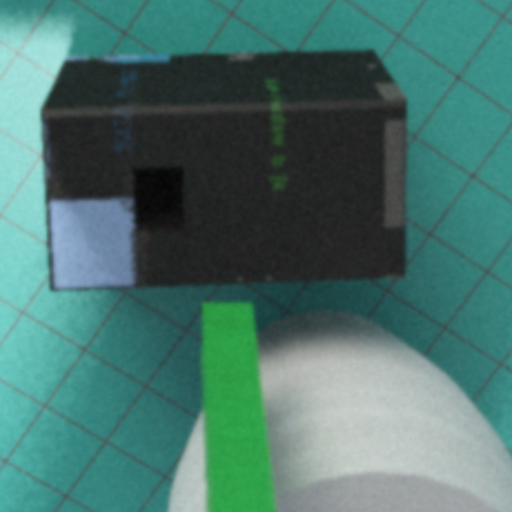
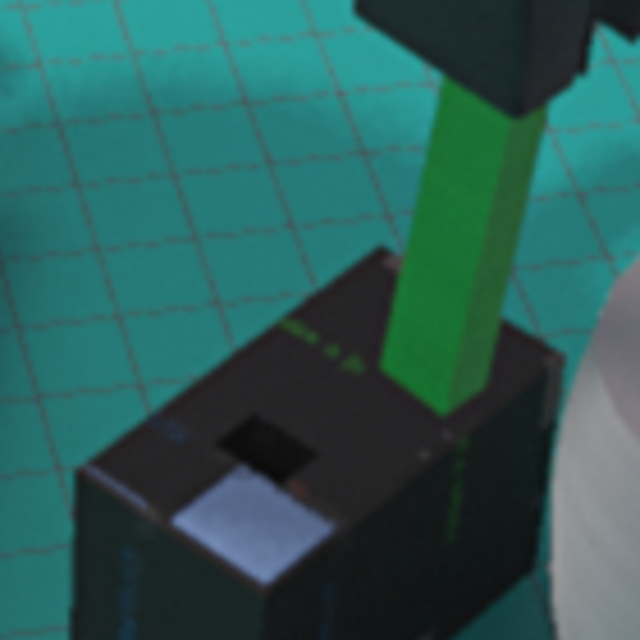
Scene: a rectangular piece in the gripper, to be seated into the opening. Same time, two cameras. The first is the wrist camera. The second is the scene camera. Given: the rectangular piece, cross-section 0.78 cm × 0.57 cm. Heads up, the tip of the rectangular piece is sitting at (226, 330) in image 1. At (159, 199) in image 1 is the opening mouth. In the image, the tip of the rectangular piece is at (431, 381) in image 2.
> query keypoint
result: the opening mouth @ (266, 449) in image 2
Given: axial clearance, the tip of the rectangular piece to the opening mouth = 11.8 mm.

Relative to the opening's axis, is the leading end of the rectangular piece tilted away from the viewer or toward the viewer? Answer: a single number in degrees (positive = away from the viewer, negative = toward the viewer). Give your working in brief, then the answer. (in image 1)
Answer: If it were straight, the rectangular piece would be seen about 25° from end-on
It's seen about 30° from end-on
Its tail end leans 30 - 25 = 5° away from the viewer, so its leading end points toward the viewer
Answer: -5

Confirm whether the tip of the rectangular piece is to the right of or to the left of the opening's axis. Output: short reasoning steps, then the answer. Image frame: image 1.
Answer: Leading end at (226, 330), opening at (159, 199)
Gap along the axis ≈ 11.8 mm
Pushed straight in, it lands at (224, 290)
Its miss has a component of 66.1 px to the right
Scale that way ≈ 7.96 px/mm
Offset = 66.1 / 7.96 = 8.3 mm
Answer: Right

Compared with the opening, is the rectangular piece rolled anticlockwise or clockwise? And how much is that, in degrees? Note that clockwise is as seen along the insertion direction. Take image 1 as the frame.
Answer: Clockwise, 3°

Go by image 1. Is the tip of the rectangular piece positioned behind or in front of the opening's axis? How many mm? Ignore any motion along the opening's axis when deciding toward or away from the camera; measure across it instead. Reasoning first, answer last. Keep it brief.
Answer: Image 1: leading end at (226, 330), opening at (159, 199)
Image 2: leading end at (431, 381), opening at (266, 449)
Let g be the gap along the axis, d the offset away from image 1's camera, and s the offset to the right in image 1
s ≈ 8.3 mm
In image 1 it looks 14.7 mm out along the axis: 0.32 g + 0.94 d - 0.08 s = 14.7
In image 2 it looks 7.5 mm out along the axis: 0.72 g - 0.44 d + 0.53 s = 7.5
Solving: g = 11.8 mm, d = 12.3 mm
Answer: Behind, 12.3 mm

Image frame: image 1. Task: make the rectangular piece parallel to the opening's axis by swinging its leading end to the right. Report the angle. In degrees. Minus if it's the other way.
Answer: 1
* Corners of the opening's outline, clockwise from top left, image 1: (132, 167), (183, 166), (184, 229), (135, 231)
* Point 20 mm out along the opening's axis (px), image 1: (153, 259)
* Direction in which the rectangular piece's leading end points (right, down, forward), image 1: [-0.09, -0.28, 0.96]
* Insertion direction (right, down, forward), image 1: [-0.07, -0.20, 0.98]
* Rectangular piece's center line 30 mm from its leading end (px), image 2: (484, 142)
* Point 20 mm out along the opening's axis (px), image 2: (278, 292)
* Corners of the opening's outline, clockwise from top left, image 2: (212, 444), (254, 412), (321, 454), (278, 487)
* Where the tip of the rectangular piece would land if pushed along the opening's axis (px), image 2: (421, 472)

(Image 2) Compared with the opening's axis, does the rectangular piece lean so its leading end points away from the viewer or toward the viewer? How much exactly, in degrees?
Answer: Away, 2°

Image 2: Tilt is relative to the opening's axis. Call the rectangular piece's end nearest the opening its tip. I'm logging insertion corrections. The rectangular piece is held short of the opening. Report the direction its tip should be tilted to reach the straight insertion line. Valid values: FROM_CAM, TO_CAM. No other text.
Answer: TO_CAM
